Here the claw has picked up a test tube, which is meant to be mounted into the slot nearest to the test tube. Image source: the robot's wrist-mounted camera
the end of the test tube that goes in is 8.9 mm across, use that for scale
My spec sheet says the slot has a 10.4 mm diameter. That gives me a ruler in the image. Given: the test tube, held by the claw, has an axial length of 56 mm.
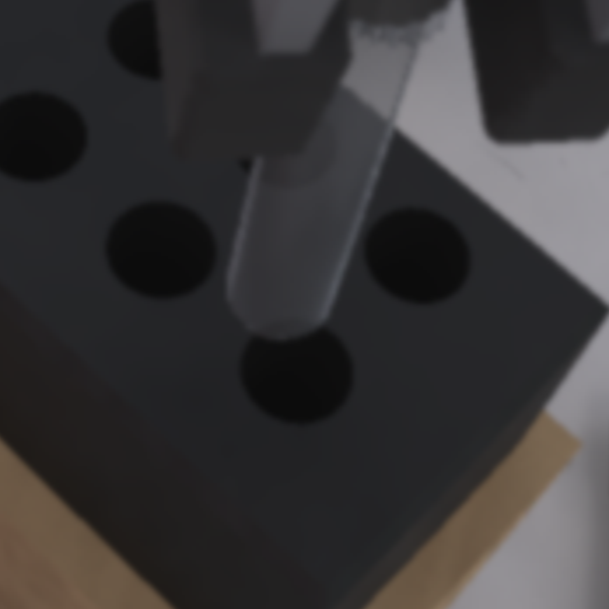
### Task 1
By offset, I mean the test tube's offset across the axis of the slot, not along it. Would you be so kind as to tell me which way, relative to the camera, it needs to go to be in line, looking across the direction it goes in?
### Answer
Toward the camera
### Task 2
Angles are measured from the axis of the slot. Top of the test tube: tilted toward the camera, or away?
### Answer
Away
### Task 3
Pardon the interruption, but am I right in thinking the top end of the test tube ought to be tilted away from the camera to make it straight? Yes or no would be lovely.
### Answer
No
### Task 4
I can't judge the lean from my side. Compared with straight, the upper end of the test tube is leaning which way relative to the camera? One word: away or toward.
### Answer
away
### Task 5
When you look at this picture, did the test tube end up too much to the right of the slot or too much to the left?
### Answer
left
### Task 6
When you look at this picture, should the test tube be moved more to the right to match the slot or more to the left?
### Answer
right
